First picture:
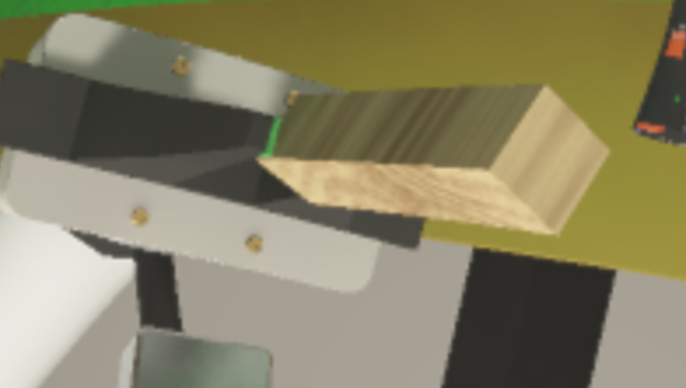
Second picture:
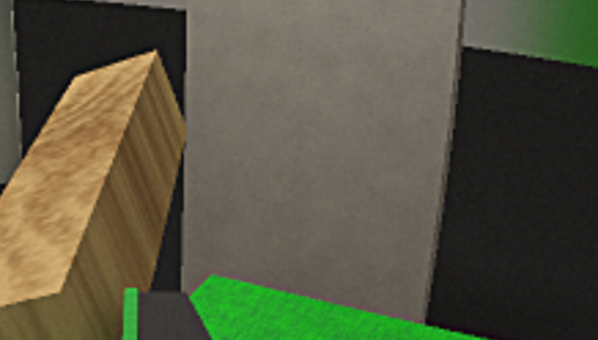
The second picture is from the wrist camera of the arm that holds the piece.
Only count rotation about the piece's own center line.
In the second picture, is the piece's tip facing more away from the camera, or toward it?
Away
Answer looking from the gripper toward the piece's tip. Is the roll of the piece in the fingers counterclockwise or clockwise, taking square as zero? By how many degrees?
Counterclockwise, 20°
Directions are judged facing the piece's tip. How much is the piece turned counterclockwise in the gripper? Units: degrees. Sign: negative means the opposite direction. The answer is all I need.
-20
